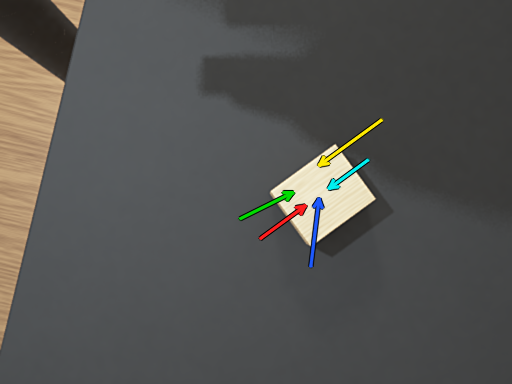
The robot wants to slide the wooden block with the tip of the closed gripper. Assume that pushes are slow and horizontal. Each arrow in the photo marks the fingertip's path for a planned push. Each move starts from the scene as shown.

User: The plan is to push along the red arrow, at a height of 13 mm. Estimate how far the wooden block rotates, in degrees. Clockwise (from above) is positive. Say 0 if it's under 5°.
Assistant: 0

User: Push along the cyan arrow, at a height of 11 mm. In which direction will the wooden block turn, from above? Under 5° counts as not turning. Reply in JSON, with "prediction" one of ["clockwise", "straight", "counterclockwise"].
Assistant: {"prediction": "straight"}

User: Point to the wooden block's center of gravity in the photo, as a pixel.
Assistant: [320, 195]
